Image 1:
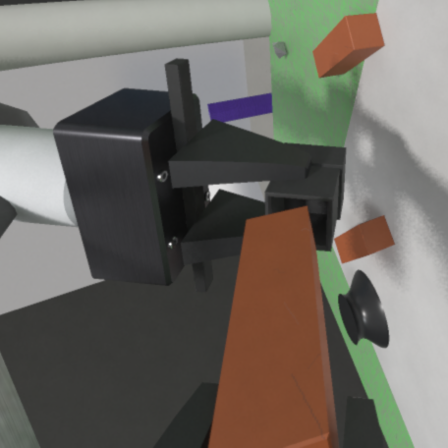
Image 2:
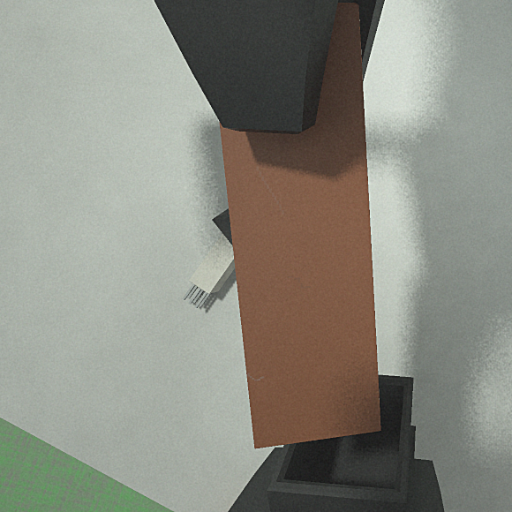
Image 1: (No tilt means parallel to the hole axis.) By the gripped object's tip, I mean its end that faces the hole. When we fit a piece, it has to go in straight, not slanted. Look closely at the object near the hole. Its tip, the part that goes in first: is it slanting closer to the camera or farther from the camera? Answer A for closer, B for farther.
B
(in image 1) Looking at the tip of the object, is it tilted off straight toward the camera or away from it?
Away
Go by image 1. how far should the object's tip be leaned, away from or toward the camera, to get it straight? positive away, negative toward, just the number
-9°
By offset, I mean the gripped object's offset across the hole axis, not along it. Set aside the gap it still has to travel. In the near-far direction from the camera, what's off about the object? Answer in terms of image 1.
It's too near the camera.
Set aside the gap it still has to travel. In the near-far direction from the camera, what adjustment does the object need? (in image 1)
Move it farther from the camera.
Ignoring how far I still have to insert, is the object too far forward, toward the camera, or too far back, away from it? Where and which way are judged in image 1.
It's too far forward.
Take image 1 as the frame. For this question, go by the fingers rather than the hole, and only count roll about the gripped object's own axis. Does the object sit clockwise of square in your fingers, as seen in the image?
No
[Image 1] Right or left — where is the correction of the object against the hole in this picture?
Right
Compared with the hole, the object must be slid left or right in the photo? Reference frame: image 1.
Right
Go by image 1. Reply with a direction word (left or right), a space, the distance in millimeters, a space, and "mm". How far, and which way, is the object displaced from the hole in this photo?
left 4 mm
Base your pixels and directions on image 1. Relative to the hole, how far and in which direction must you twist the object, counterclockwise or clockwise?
Twist it 11° clockwise.
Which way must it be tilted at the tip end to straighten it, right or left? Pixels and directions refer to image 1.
right
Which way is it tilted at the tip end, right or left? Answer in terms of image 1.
left
